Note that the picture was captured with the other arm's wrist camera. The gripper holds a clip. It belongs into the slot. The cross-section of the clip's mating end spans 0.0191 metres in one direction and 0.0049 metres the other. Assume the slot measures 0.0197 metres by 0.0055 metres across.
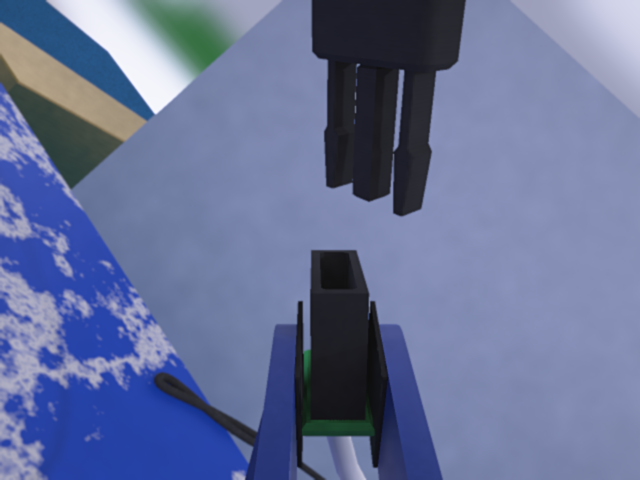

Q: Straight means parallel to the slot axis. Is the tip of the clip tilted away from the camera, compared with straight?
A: Yes
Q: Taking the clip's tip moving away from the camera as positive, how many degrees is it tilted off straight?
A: 11.5°
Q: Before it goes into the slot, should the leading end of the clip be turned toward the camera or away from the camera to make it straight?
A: toward
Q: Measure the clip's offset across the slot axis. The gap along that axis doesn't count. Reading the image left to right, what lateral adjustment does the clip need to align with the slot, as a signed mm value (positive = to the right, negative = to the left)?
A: -5.5 mm
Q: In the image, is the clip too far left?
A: No
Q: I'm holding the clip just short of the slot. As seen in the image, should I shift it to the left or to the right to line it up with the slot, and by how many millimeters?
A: To the left, 5.5 mm
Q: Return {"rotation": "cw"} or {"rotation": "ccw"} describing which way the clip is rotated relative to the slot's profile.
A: {"rotation": "ccw"}
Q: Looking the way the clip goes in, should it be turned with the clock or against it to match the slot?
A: With it
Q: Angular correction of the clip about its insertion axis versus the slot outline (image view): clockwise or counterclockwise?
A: clockwise
